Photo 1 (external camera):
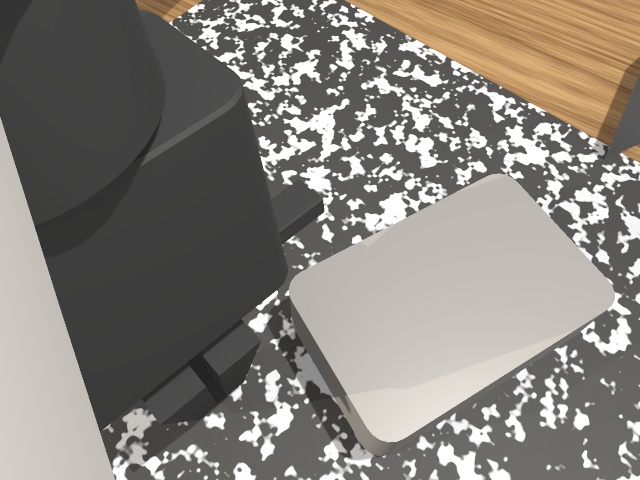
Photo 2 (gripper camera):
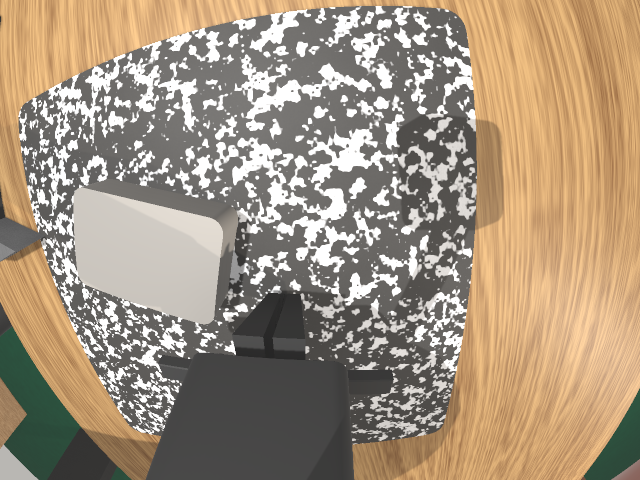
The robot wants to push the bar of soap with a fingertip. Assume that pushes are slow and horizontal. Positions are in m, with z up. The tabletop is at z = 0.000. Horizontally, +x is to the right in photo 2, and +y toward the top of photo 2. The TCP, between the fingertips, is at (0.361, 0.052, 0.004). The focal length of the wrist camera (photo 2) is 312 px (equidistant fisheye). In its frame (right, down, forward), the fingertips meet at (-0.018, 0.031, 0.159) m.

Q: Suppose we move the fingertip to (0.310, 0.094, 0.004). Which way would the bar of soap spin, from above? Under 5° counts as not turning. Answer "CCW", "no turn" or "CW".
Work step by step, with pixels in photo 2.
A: The push goes from (284, 300) to (182, 223).
In photo 2, it goes mostly left.
The center of mass is at (149, 247). Projected to the push's height, it's at (156, 241).
The push's line passes above the center of mass.
Pushing left, above the center of mass, turns it counterclockwise.
Answer: CCW

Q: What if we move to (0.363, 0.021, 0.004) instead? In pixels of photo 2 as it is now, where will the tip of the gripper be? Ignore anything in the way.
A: (291, 346)

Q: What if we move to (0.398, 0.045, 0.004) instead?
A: (357, 311)
